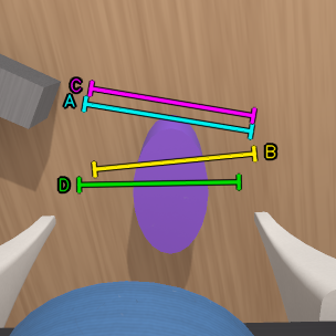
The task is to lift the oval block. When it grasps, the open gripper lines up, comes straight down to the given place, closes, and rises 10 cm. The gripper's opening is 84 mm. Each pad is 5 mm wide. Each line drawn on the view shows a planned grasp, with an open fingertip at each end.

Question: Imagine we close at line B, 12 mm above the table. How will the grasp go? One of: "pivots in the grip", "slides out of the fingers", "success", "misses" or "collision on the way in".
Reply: success
